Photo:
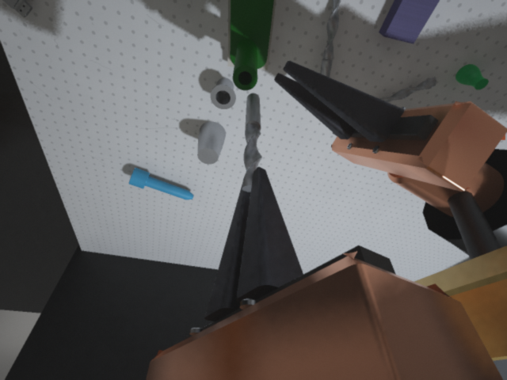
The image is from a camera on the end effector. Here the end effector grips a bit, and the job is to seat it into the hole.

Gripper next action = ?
Tilt the bit's rear end 4° away from the viewer, pivoting on its leading end. Shift the bit 7.2 mm to the left and 13.9 mm toward the viewer. Then slide it straight in.

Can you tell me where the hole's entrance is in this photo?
[245, 78]

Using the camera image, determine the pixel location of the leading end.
[253, 99]

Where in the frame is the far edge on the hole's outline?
[245, 85]

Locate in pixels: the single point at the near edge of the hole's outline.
[245, 71]

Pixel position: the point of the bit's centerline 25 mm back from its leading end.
[253, 112]

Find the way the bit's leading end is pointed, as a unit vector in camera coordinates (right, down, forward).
[0.00, -0.68, 0.73]

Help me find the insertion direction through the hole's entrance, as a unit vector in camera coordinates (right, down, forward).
[0.00, -0.73, 0.68]

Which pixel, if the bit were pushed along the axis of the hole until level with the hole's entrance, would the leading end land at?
[253, 95]
